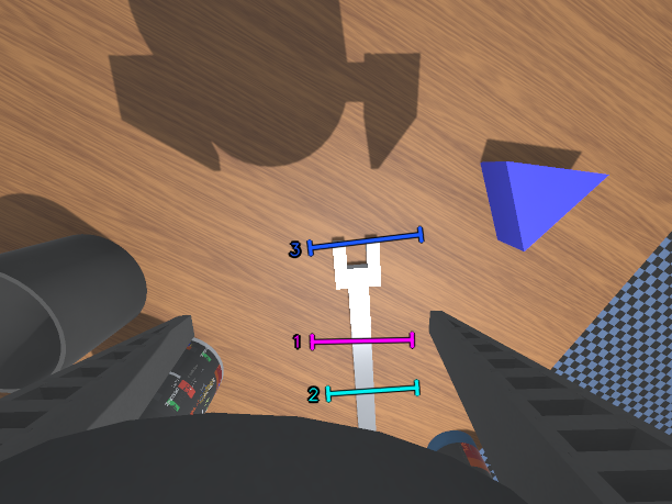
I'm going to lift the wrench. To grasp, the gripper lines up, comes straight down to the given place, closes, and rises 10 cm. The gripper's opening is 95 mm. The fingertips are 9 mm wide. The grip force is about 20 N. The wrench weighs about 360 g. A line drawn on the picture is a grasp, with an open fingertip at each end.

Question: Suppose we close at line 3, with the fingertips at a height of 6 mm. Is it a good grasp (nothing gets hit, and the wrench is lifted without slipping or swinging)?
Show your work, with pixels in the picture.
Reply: Open fingertips: (310, 247) and (420, 234)
Way in: clear.
The fingers overlap it by 4 mm from their tips.
Width at the pads: 39 mm
Once gripped, the pads press on it head-on.
Weight: about 360 g
Center of mass: (361, 340), 96 mm horizontally from the middle of where it's gripped
That's more twist than the pads can resist.
Answer: No.
